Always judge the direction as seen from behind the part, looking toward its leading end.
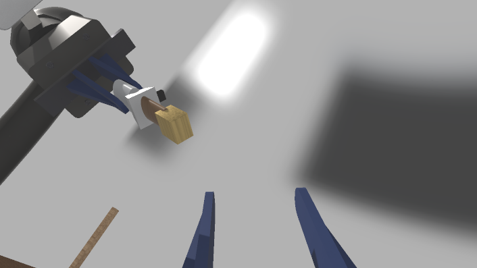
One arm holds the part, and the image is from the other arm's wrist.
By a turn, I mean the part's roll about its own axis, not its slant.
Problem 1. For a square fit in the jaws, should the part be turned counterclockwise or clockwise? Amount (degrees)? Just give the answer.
Clockwise, 18°

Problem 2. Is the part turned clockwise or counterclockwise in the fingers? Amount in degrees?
Counterclockwise, 18°
